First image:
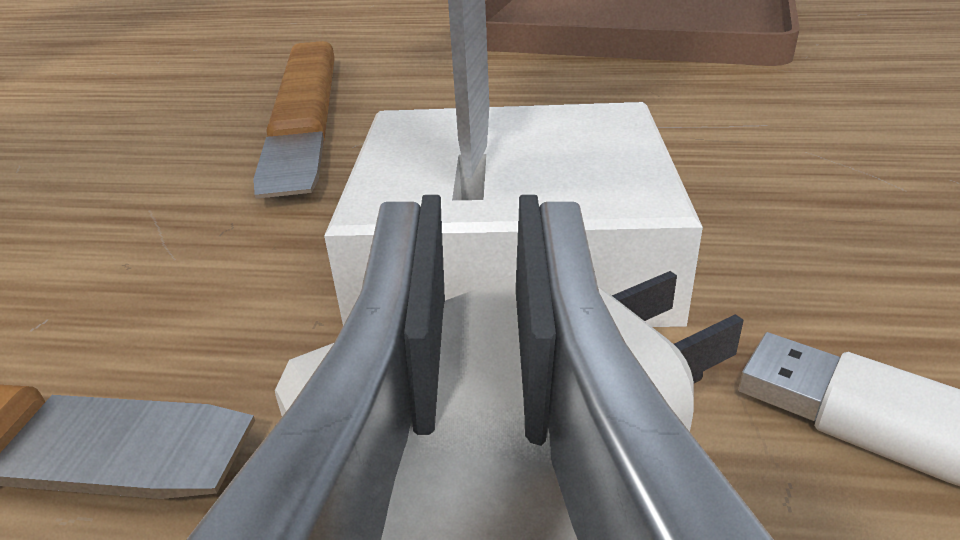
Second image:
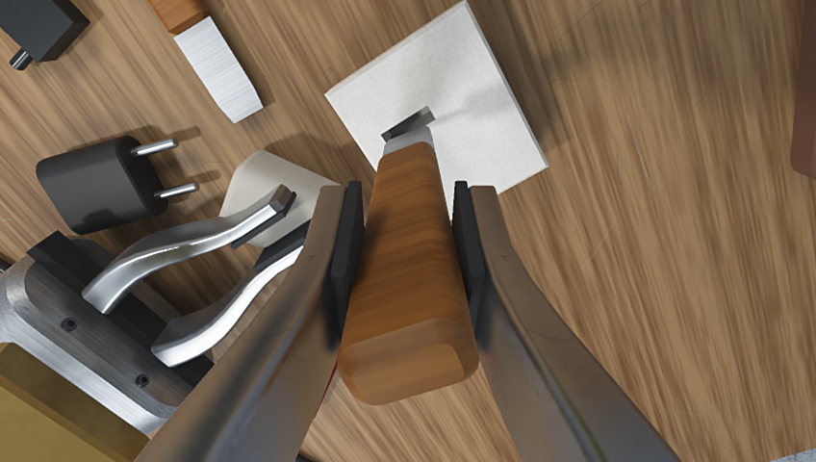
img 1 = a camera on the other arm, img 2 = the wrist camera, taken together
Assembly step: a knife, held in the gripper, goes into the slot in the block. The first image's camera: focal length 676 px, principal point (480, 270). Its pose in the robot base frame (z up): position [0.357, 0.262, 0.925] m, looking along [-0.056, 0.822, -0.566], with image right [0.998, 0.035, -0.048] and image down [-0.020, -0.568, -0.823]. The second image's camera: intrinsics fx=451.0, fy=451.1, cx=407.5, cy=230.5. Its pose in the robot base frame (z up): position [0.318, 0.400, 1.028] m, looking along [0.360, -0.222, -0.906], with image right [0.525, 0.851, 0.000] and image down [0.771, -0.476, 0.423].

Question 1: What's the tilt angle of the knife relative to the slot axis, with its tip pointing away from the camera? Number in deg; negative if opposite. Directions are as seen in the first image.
0
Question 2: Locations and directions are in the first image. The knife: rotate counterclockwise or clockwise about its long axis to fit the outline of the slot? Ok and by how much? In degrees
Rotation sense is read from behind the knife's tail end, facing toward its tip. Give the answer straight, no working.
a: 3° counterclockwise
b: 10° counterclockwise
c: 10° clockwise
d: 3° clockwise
b
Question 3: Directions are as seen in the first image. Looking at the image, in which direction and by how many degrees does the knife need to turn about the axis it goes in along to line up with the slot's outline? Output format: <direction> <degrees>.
counterclockwise 10
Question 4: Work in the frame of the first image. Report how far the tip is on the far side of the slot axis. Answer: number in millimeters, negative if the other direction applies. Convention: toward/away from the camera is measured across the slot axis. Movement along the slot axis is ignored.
-1.0
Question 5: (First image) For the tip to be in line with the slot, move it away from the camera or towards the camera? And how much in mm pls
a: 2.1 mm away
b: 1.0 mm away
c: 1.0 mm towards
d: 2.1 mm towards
b
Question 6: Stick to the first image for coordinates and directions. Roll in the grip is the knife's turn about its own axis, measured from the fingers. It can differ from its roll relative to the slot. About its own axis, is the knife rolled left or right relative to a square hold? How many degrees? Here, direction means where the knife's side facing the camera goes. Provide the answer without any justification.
Right, 21°
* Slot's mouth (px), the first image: (470, 175)
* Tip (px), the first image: (476, 161)
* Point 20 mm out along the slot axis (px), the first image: (463, 75)
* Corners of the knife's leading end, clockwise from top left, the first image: (481, 146), (487, 146), (471, 177), (465, 177)
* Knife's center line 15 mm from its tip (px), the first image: (472, 84)
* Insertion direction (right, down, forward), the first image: [0.05, 0.82, 0.57]
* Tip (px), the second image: (408, 134)
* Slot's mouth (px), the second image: (407, 127)
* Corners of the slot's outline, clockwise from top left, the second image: (380, 134), (427, 105), (435, 119), (389, 148)
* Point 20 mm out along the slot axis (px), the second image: (407, 140)
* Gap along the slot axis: 3.5 mm
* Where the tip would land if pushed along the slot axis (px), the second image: (408, 131)
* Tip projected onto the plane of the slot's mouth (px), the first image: (477, 177)
